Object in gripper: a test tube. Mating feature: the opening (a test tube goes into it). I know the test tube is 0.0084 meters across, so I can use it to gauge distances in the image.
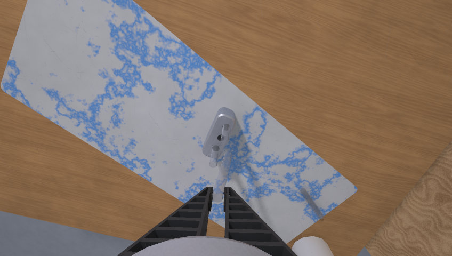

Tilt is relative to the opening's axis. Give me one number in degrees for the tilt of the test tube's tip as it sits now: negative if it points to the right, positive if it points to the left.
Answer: -6°
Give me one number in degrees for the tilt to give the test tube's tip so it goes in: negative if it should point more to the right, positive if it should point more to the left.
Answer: +6°
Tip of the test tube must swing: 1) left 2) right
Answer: 1
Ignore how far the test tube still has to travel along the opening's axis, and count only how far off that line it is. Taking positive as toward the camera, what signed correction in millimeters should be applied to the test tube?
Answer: +7.3 mm
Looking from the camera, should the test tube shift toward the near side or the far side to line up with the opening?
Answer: Near side
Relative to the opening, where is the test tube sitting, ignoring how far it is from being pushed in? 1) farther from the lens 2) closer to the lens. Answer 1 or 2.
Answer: 1
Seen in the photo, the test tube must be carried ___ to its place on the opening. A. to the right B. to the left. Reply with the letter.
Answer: B
